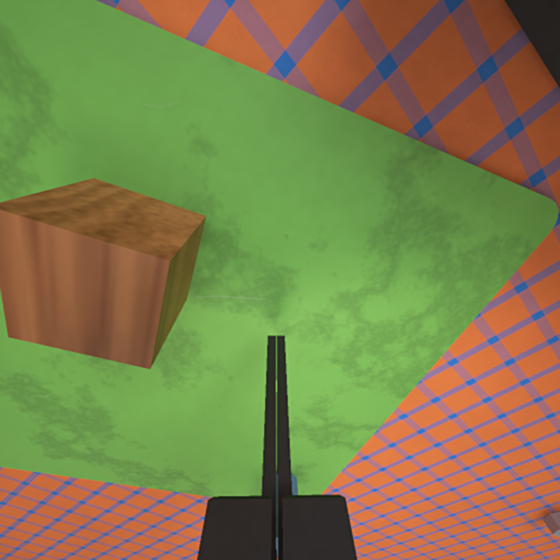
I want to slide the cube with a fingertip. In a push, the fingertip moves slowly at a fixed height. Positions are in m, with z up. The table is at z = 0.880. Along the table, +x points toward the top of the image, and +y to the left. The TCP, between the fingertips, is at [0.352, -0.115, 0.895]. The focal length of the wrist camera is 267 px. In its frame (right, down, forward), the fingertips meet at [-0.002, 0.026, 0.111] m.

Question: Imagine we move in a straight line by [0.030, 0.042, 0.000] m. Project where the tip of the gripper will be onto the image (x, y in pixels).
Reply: [159, 280]

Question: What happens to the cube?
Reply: It slides along with almost no turn.

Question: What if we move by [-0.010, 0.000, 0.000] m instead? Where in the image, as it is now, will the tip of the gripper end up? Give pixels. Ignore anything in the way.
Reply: [276, 359]

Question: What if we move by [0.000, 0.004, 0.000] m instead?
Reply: [266, 342]

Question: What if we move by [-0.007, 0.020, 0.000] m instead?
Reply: [229, 355]

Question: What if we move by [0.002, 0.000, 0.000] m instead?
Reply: [276, 339]
